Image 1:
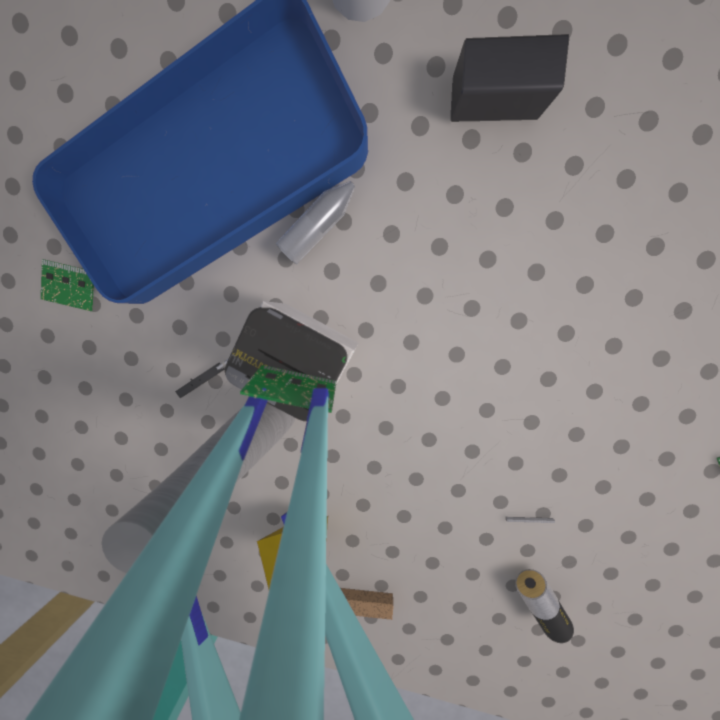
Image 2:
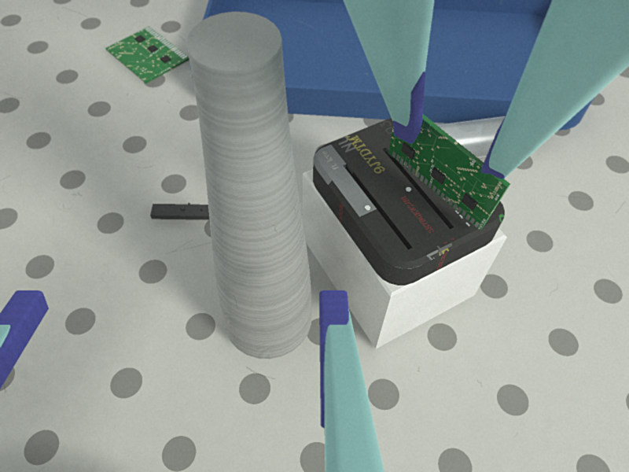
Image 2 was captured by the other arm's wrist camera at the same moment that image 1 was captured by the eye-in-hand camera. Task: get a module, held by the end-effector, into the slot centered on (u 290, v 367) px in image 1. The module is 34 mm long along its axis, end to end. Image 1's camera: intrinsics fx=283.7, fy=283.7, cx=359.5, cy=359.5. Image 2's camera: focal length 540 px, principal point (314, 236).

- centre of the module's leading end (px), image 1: (299, 374)
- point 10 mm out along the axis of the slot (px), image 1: (285, 370)
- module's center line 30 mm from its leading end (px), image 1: (288, 398)
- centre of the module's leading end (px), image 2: (434, 189)
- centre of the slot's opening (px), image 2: (416, 186)
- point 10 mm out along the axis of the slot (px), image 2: (421, 168)
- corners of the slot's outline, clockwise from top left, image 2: (382, 149), (386, 147), (454, 227), (450, 229)
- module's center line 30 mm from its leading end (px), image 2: (449, 146)
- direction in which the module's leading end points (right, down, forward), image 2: [0.04, 0.37, 0.93]
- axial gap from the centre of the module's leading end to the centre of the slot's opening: 6.2 mm
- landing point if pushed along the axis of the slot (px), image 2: (430, 199)
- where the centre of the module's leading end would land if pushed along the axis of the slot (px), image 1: (302, 372)

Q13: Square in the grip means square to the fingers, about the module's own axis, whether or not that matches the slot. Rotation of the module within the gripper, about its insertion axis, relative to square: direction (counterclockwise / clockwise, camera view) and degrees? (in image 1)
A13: clockwise, 13.8°

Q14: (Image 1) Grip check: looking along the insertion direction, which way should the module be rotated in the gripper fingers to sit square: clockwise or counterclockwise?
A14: Counterclockwise

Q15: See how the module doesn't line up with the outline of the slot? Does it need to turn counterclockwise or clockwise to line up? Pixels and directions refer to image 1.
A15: clockwise

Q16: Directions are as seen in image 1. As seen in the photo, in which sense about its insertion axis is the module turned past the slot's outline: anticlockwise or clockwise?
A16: anticlockwise

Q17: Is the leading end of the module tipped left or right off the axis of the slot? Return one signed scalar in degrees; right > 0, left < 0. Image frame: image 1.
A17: -3.7

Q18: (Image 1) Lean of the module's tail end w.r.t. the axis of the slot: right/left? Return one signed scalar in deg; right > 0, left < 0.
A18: 3.7

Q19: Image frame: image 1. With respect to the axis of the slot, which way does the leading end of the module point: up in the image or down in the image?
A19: up

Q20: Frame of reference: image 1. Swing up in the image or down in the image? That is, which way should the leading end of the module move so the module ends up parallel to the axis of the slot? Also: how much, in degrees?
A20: down, 12.0°

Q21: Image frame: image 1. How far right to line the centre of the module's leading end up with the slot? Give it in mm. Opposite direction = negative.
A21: -7.5

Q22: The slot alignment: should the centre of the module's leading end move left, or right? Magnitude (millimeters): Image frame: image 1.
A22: left, 7.5 mm

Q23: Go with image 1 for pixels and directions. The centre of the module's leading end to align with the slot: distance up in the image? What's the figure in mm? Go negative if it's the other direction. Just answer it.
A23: 3.0
